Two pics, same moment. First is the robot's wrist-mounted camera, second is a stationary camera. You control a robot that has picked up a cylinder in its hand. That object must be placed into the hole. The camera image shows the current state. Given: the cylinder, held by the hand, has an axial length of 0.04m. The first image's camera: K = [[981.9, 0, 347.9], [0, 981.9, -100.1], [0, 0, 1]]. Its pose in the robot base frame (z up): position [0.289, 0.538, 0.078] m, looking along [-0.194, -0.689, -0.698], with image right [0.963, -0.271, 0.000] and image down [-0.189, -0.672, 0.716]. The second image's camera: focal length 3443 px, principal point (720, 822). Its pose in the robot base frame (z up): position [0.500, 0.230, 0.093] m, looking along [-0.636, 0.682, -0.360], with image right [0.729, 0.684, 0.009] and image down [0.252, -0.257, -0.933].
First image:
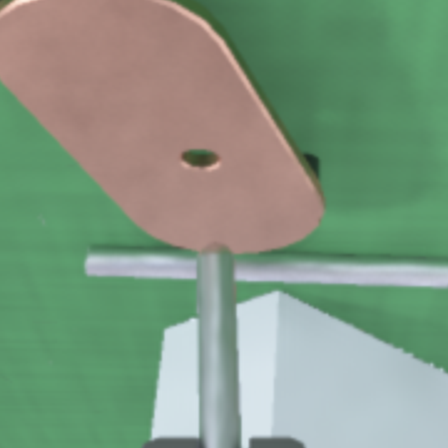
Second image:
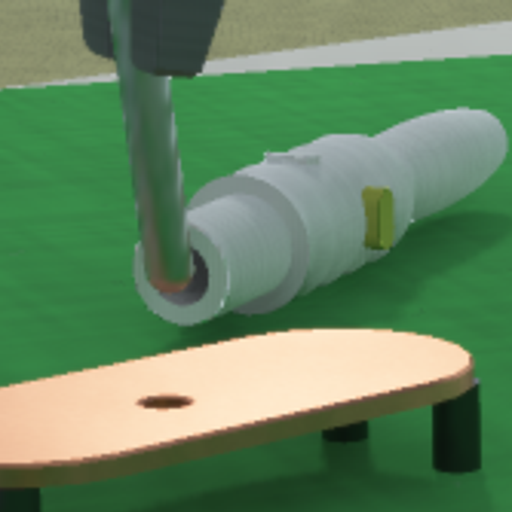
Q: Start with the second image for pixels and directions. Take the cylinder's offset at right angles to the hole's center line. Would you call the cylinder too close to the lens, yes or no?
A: Yes
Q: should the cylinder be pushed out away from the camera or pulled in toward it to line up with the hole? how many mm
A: pushed out away from the camera, 2.9 mm
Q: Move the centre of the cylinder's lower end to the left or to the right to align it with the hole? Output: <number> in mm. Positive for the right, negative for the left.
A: -1.2
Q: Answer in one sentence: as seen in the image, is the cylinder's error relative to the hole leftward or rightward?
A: Its error is rightward.
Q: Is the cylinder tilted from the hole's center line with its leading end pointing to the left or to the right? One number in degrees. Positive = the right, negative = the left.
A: 5
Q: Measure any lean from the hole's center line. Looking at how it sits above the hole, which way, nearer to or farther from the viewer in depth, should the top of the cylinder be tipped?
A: Away from the viewer
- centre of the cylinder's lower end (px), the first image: (215, 243)
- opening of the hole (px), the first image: (200, 160)
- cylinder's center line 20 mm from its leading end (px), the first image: (220, 422)
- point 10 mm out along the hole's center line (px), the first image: (191, 232)
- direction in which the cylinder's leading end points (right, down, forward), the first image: [-0.11, -0.80, 0.60]
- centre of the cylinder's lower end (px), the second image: (172, 291)
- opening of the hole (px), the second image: (165, 402)
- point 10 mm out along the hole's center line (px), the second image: (160, 300)
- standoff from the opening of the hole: 11.5 mm
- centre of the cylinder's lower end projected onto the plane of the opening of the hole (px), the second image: (178, 408)
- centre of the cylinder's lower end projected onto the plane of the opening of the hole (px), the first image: (223, 160)
